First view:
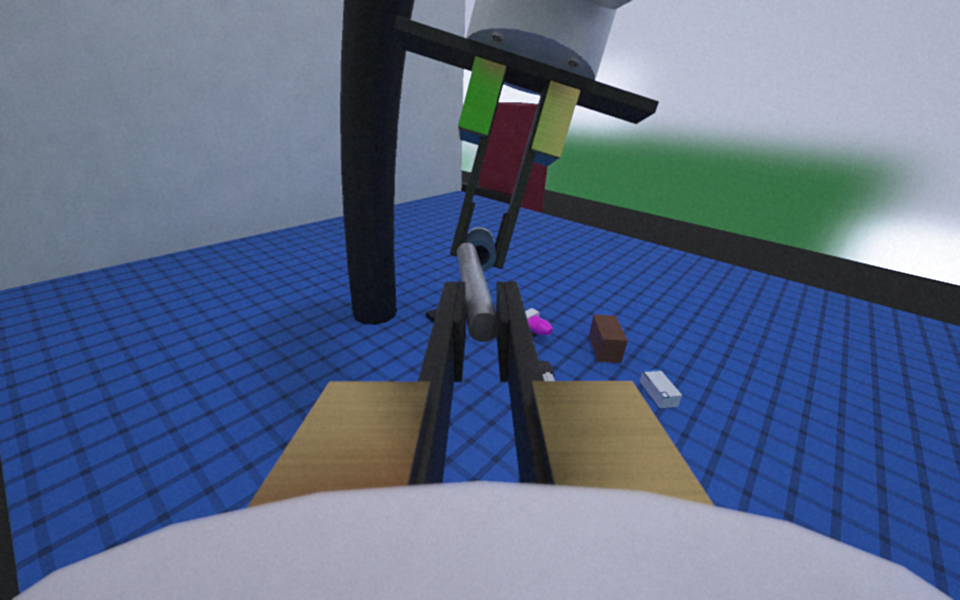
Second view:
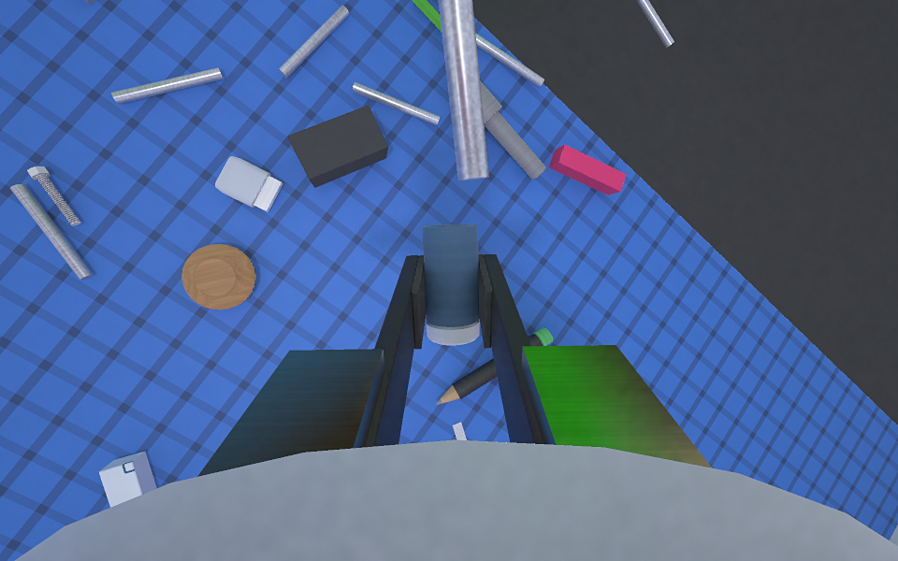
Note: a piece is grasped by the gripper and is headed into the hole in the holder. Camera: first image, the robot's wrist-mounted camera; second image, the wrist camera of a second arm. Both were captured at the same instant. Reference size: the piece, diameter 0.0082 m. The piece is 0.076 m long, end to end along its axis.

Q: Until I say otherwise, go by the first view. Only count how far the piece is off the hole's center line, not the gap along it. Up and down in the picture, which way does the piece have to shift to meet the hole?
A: Down
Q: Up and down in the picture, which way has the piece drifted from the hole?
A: Up
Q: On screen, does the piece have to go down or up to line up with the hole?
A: Down
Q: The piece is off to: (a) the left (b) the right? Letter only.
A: a
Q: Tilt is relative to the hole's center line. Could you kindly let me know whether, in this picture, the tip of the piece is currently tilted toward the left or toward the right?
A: The tip is tilted toward the left.
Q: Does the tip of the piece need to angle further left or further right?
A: Further right
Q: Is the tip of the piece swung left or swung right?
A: It's swung left.
